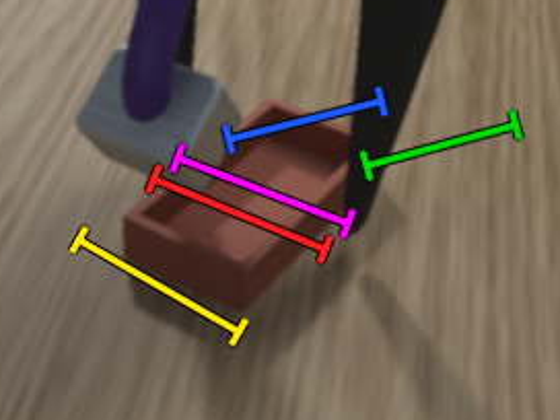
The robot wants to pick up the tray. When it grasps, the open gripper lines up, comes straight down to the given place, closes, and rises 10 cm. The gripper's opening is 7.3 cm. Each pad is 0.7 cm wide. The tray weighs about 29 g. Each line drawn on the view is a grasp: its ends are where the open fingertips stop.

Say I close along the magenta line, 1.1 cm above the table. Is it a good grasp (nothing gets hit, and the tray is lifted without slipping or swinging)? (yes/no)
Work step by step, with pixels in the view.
Open fingertips: (177, 158) and (347, 223)
Way in: clear.
The fingers overlap it by 0.7 cm from their tips.
Width at the pads: 5.1 cm
Once gripped, the pads press on it head-on.
Weight: about 29 g
Center of mass: (256, 201), 0.1 cm horizontally from the middle of where it's gripped
The pads can hold that.
Answer: yes
